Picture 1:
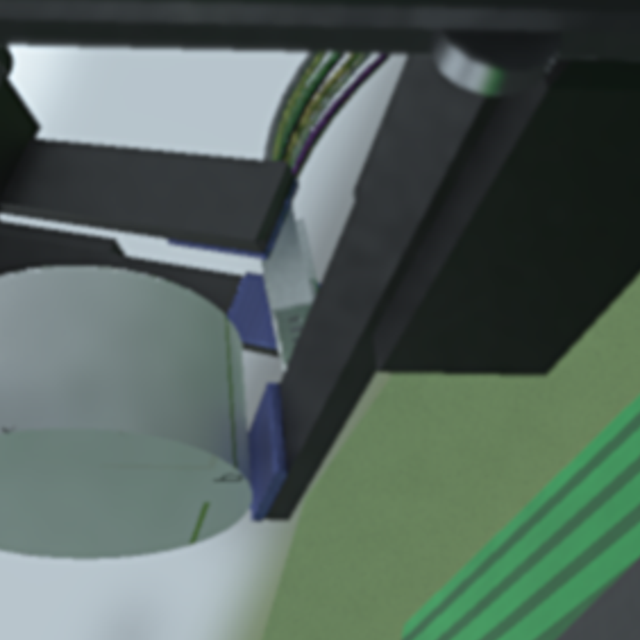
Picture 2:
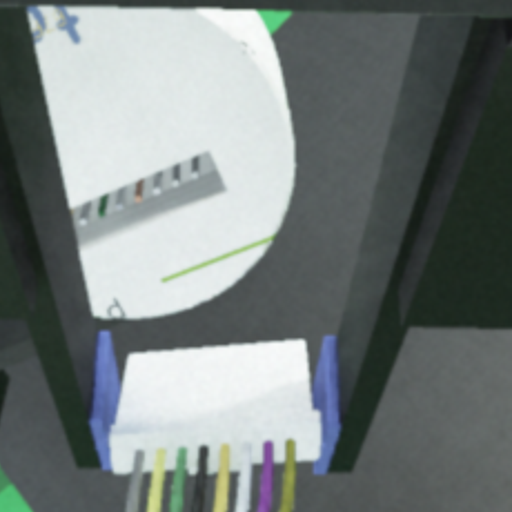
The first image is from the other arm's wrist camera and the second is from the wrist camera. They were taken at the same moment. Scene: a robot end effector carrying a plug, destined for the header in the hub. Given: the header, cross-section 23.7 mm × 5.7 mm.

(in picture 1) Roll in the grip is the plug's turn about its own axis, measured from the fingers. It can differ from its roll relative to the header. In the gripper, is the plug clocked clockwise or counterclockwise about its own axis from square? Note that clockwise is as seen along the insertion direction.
Counterclockwise
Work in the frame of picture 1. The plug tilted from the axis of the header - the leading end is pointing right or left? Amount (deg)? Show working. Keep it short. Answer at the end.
Leading end at [299, 353]
10 mm back along its center line: [286, 289]
If it were straight, that would be at [293, 289]
The difference has a component of 6.8 px left
At about 7.55 px/mm, that's 6.8 / 7.55 = 0.9 mm
Its back end leans asin(0.9 / 10) = 5° that way, so its leading end points right
=> Right, 5°
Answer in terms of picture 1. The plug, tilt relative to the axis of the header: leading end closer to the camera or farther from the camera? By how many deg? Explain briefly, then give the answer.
Leading end at [299, 353]
10 mm back along its center line: [286, 289]
If it were straight, that would be at [293, 289]
The difference has a component of 0.7 px closer to the camera
At about 4.28 px/mm, that's 0.7 / 4.28 = 0.2 mm
Its back end leans asin(0.2 / 10) = 1° that way, so its leading end points farther from the camera
=> Farther, 1°
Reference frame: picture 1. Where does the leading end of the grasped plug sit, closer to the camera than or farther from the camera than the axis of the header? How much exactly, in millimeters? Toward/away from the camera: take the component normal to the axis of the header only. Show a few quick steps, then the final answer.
Picture 1: leading end at [299, 353], header at [117, 357]
Picture 2: leading end at [218, 362], header at [128, 208]
Let g be the gap along the axis, d the offset away from picture 1's camera, and s the offset to the right in picture 1
s ≈ 23.4 mm
In picture 1 it looks 0.5 mm out along the axis: 0.86 g - 0.51 d + 0.06 s = 0.5
In picture 2 it looks 14.4 mm across the axis (right is positive): 0.91 d + 0.42 s = 14.4
Solving: g = 1.9 mm, d = 5.0 mm
=> Farther, 5.0 mm
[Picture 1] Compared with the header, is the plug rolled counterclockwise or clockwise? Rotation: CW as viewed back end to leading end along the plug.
Clockwise
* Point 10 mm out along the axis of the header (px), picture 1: [117, 293]
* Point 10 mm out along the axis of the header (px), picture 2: [122, 250]
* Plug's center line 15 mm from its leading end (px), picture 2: [215, 428]
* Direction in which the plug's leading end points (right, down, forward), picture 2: [0.02, -0.56, 0.83]
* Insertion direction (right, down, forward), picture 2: [-0.02, -0.63, 0.78]
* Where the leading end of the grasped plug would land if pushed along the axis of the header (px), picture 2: [217, 353]
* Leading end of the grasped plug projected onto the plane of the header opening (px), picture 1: [300, 366]
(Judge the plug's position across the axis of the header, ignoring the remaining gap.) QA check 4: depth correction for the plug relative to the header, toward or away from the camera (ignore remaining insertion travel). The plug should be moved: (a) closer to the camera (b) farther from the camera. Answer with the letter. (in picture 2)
a
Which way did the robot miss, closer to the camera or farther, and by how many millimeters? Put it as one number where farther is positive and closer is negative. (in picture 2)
+20.7 mm
